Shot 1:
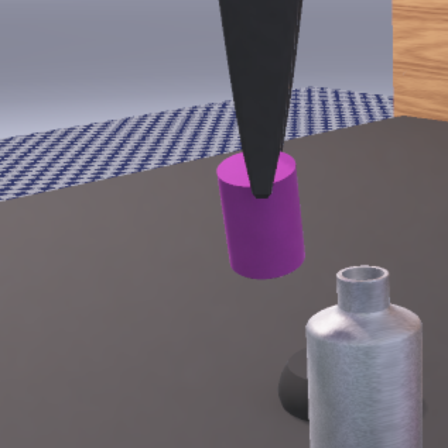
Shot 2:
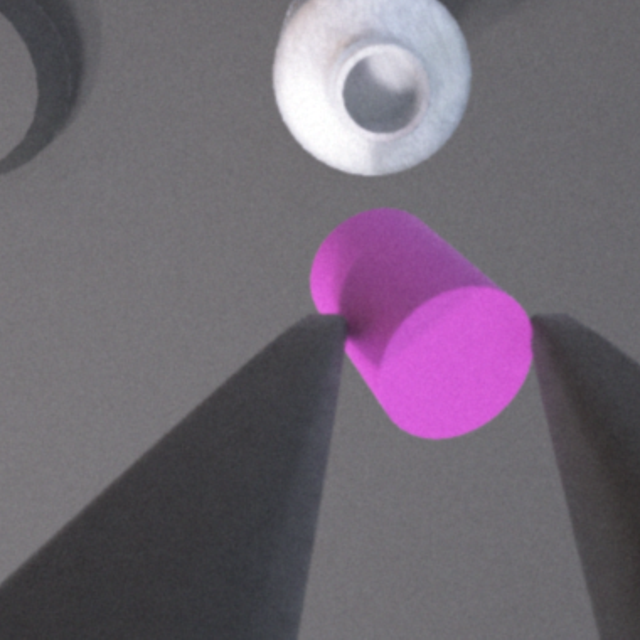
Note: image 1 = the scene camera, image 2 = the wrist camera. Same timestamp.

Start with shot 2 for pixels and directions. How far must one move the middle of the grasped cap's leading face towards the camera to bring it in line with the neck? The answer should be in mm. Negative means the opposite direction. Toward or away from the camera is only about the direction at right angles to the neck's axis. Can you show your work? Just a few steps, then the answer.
Shot 2: leading end at [376, 272], neck at [383, 93]
Shot 1: leading end at [267, 259], neck at [363, 273]
Let g be the gap along the axis, d the offset away from shot 2's camera, and s the offset to the right in shot 2
s ≈ -10.6 mm
In shot 2 it looks 24.3 mm out along the axis: 0.18 g + 0.96 d + 0.22 s = 24.3
In shot 1 it looks 4.9 mm out along the axis: 0.95 g - 0.1 d - 0.29 s = 4.9
Solving: g = 4.7 mm, d = 26.9 mm
Answer: 26.9

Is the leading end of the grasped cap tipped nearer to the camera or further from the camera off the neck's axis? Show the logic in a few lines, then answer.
Leading end at [376, 272]
30 mm back along its center line: [453, 359]
If it were straight, that would be at [396, 356]
The difference has a component of 26.0 px further from the camera
At about 6.66 px/mm, that's 26.0 / 6.66 = 3.9 mm
Its back end leans asin(3.9 / 30) = 7° that way, so its leading end points nearer to the camera
Answer: Nearer

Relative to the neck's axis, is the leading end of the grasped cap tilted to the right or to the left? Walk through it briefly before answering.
Leading end at [376, 272]
30 mm back along its center line: [453, 359]
If it were straight, that would be at [396, 356]
The difference has a component of 52.8 px to the right
At about 7.54 px/mm, that's 52.8 / 7.54 = 7.0 mm
Its back end leans asin(7.0 / 30) = 13° that way, so its leading end points to the left
Answer: Left

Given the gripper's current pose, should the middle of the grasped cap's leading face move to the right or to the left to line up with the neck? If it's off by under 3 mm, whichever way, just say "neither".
Right

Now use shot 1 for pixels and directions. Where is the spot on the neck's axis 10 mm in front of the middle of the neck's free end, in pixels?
[362, 242]

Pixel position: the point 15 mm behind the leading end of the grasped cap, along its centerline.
[262, 216]

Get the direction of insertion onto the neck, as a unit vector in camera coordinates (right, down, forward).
[0.01, 0.96, 0.27]

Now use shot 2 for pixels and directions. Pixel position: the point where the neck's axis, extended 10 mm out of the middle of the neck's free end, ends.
[389, 104]

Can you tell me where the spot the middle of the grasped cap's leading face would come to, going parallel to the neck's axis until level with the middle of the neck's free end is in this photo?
[373, 261]

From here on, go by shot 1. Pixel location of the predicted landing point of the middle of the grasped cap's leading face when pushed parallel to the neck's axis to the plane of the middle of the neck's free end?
[268, 274]

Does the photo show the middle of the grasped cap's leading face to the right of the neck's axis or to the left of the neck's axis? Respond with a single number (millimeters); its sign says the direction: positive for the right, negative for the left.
-28.7

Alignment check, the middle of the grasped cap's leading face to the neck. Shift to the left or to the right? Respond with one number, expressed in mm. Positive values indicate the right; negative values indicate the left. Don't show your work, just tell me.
28.7

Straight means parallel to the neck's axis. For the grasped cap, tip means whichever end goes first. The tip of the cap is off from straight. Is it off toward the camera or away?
away

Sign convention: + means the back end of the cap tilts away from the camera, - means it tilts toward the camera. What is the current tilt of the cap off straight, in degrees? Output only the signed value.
-15
